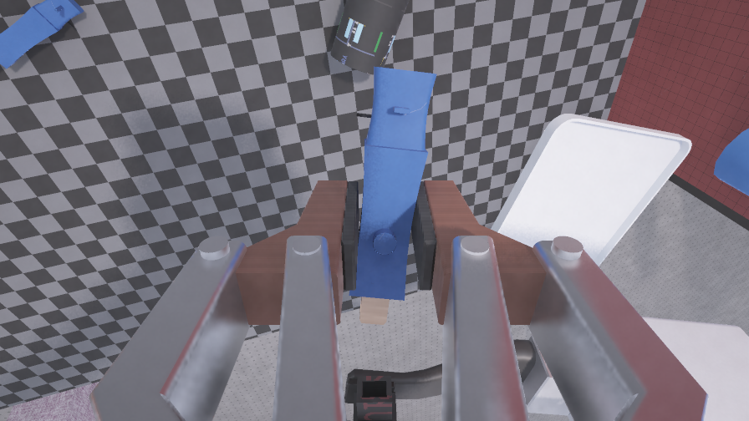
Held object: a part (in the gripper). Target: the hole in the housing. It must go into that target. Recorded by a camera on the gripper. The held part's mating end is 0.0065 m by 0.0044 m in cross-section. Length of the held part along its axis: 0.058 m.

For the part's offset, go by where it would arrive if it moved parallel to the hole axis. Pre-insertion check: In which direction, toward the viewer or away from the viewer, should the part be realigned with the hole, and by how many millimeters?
Toward the viewer, 1 mm
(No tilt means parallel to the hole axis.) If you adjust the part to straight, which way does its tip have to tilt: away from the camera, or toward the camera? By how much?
Away from the camera, 16.1 degrees
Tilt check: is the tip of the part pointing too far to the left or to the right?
left
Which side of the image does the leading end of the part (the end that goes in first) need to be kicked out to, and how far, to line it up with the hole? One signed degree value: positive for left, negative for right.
-7.8°
